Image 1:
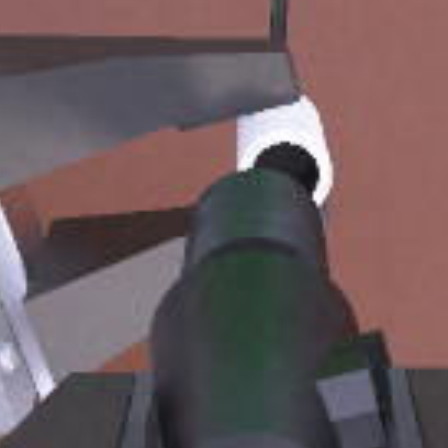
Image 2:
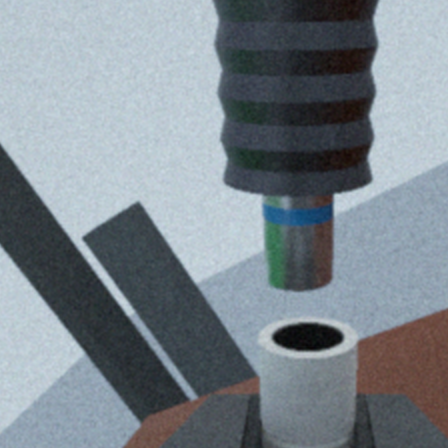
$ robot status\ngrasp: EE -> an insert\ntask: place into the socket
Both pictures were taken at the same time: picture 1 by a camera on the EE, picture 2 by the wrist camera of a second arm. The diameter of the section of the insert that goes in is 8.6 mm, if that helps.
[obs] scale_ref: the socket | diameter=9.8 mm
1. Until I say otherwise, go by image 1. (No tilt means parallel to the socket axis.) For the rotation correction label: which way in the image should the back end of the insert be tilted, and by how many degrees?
Right, 2°
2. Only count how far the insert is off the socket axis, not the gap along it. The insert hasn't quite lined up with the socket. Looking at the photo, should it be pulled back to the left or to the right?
It should be pulled back to the right.
